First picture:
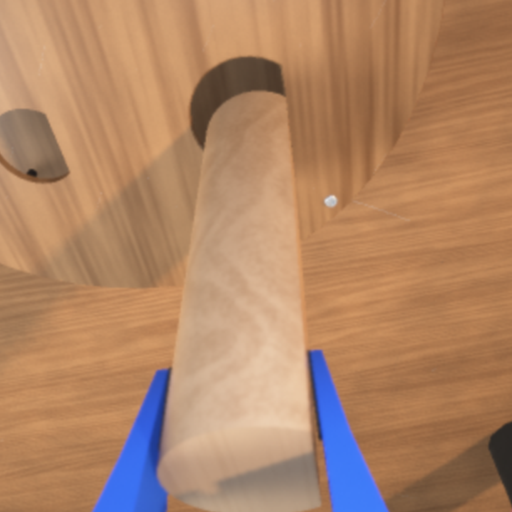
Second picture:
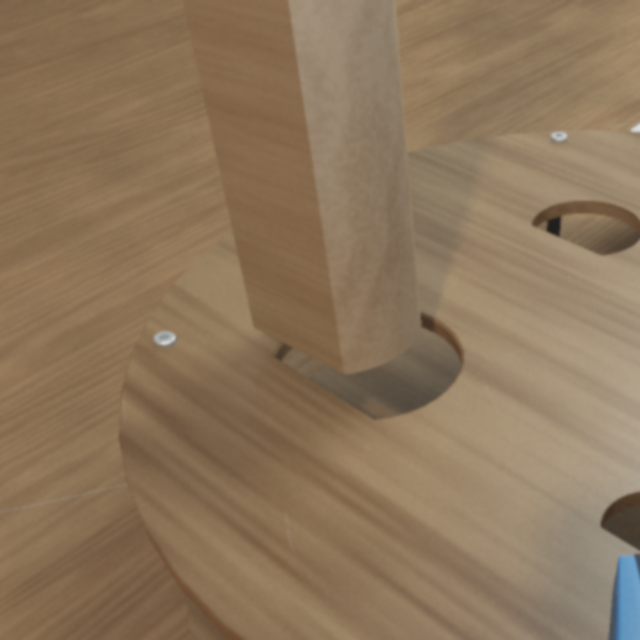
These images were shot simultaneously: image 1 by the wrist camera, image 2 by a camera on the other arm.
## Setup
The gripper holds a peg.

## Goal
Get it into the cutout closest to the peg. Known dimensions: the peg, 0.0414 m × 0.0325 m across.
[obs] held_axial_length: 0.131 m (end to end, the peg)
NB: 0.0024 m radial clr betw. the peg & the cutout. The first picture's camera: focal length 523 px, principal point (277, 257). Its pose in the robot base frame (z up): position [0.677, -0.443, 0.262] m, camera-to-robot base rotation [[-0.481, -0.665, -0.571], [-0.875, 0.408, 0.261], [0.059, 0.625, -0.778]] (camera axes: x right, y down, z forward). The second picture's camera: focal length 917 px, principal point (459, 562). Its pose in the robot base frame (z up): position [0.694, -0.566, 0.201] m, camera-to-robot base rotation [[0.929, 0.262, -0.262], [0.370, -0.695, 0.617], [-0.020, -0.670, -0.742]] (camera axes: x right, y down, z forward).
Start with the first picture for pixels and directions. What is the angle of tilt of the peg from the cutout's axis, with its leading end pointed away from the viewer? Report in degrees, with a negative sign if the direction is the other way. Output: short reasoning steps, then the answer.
Leading end at (260, 141)
50 mm back along its center line: (260, 224)
If it were straight, that would be at (265, 213)
The difference has a component of 10.5 px away from the viewer
At about 2.62 px/mm, that's 10.5 / 2.62 = 4.0 mm
Its rear end leans asin(4.0 / 50) = 5° that way, so its leading end points toward the viewer
Answer: -5

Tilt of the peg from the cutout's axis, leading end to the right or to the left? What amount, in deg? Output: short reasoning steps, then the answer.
Leading end at (260, 141)
50 mm back along its center line: (260, 224)
If it were straight, that would be at (265, 213)
The difference has a component of 6.1 px to the left
At about 3.17 px/mm, that's 6.1 / 3.17 = 1.9 mm
Its rear end leans asin(1.9 / 50) = 2° that way, so its leading end points to the right
Answer: 2° right

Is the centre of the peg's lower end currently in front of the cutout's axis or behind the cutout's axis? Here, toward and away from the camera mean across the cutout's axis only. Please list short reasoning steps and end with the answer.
The first picture: leading end at (260, 141), cutout at (249, 117)
The second picture: leading end at (335, 330), cutout at (367, 358)
Let g be the gap along the axis, d the offset away from the first picture's camera, and s the offset to the right in the first picture
s ≈ 3.4 mm
In the first picture it looks 8.9 mm out along the axis: 0.4 g + 0.92 d - 0.02 s = 8.9
In the second picture it looks 7.4 mm out along the axis: 0.82 g + 0.48 d - 0.32 s = 7.4
Solving: g = 6.2 mm, d = 7.0 mm
Answer: behind

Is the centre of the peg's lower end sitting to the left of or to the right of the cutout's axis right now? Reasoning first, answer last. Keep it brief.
Leading end at (260, 141), cutout at (249, 117)
Gap along the axis ≈ 6.2 mm
Pushed straight in, it lands at (259, 134)
Its miss has a component of 8.8 px to the right
Scale that way ≈ 2.55 px/mm
Offset = 8.8 / 2.55 = 3.5 mm
Answer: right

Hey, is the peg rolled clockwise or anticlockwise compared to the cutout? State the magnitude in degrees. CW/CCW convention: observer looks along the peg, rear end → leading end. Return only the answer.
0°

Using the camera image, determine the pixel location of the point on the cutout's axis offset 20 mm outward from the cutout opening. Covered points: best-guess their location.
(250, 141)

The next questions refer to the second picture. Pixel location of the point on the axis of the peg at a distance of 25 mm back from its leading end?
(319, 228)

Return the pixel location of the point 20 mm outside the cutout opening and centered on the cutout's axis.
(358, 285)

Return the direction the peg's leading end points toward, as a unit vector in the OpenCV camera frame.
[0.04, 0.73, 0.68]

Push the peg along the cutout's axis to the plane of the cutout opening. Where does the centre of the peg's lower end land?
(338, 351)

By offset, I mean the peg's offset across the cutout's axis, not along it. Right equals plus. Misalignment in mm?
-6.7 mm
